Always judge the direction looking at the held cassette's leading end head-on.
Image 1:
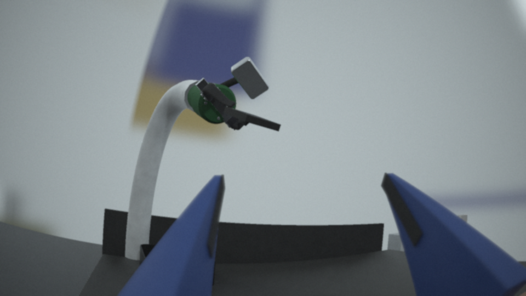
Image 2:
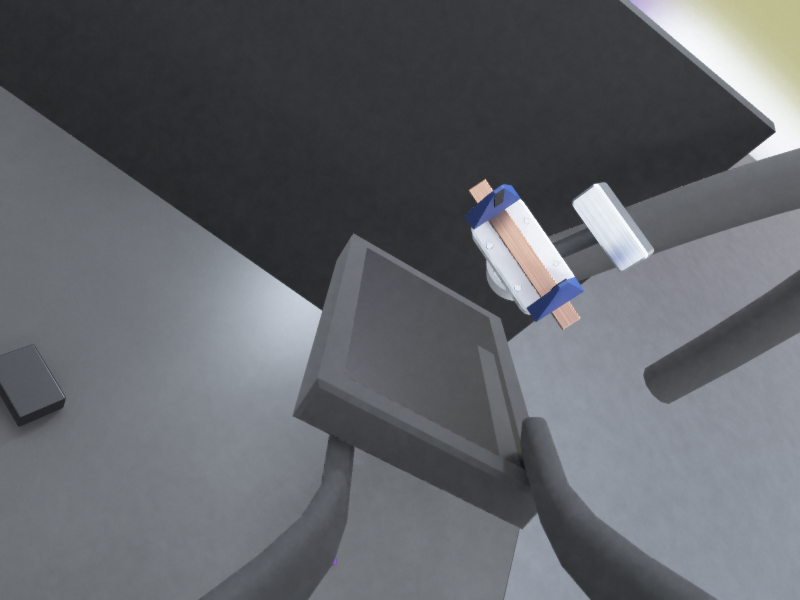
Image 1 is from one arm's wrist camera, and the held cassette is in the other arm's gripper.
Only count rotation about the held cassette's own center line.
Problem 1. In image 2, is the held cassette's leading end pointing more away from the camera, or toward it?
Away
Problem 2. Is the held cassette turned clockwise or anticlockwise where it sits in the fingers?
Anticlockwise
